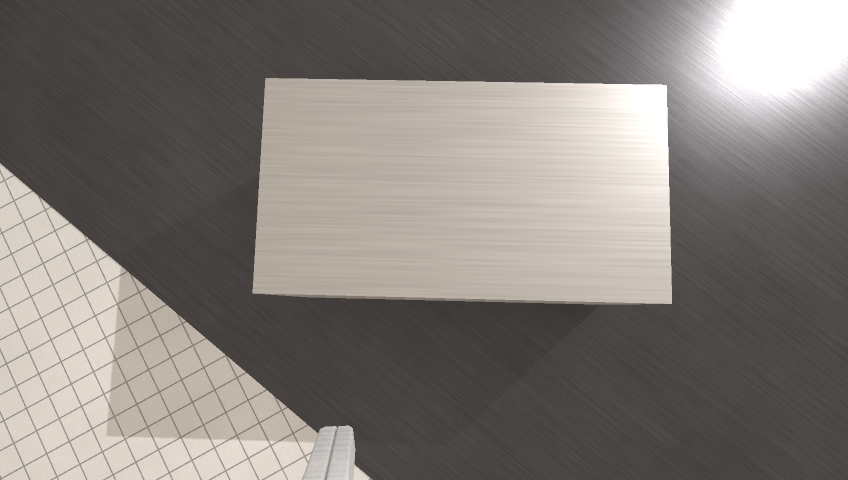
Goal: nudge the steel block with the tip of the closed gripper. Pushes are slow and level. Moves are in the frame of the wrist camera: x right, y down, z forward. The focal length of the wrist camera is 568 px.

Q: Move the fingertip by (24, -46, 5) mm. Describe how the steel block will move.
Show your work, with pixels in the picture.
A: The push goes from (338, 435) to (436, 244).
In the picture, it goes mostly up.
The center of mass is at (457, 208). Projected to the push's height, it's at (461, 192).
The push's line passes through the center of mass.
Pushing up, through the center of mass, slides it with almost no turn.
Answer: It slides along with almost no turn.
